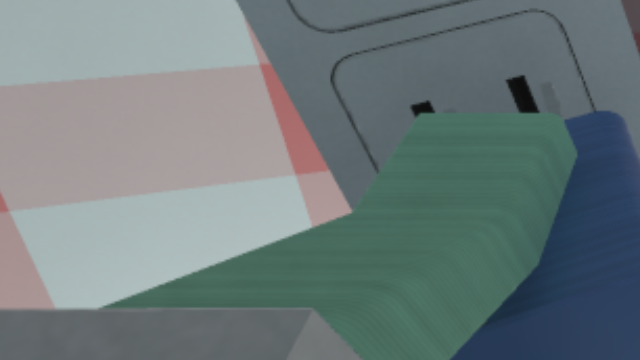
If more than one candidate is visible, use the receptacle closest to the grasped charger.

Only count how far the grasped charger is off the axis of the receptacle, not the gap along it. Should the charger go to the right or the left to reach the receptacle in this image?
The left
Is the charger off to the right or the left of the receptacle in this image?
The right
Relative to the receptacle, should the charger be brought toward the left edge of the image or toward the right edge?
It should be brought toward the left edge.
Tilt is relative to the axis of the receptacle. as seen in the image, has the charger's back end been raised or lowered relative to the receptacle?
it's been lowered.
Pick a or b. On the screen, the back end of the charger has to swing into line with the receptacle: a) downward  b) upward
b
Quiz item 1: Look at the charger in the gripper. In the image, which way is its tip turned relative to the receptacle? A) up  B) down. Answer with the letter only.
A
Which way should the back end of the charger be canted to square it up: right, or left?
It should be canted left.
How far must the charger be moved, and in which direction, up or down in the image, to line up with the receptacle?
0.9 mm down
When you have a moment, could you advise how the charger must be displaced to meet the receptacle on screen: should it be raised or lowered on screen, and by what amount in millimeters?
Lowered, 0.9 mm
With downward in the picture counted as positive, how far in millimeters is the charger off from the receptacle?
-0.9 mm
